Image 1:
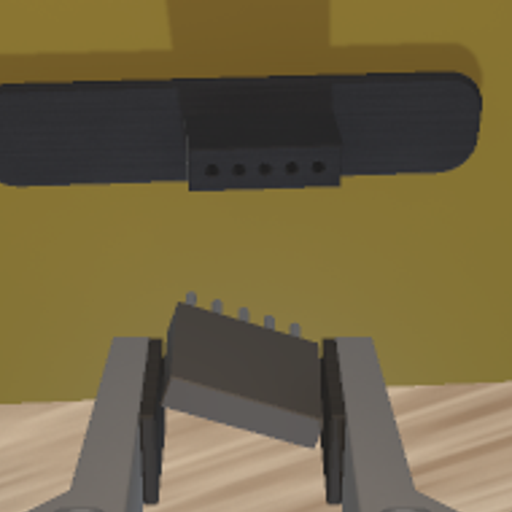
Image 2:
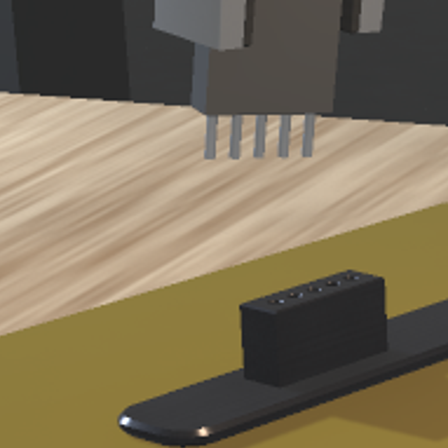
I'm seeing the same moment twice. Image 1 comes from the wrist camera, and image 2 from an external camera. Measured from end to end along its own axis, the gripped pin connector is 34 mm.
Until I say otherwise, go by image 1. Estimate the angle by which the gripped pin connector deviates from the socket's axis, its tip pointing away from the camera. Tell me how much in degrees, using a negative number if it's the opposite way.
7
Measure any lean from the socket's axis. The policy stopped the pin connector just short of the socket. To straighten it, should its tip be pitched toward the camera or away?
Its tip should be pitched toward the camera.
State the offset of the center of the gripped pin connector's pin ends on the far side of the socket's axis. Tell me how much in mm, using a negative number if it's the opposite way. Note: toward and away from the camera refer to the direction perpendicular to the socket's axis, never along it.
17.2
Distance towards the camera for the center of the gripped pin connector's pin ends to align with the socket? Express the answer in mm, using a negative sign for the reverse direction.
17.2
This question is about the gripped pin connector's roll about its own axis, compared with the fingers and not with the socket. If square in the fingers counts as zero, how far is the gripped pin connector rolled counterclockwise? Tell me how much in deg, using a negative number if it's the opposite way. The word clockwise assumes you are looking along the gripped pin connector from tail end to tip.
-19
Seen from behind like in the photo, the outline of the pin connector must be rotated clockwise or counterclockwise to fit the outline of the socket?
counterclockwise
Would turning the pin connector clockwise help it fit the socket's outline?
No.
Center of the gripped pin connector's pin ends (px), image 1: (243, 311)
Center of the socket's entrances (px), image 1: (265, 169)
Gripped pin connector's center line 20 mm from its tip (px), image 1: (243, 368)
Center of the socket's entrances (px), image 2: (313, 289)
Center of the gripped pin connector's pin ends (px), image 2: (258, 157)
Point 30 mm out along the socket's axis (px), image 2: (304, 129)
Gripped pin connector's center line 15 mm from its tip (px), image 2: (264, 78)
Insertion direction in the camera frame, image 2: [0.00, 0.90, 0.44]
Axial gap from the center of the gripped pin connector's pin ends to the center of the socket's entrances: 21.1 mm
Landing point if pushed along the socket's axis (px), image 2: (265, 266)
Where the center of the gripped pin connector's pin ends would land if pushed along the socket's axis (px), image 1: (235, 250)
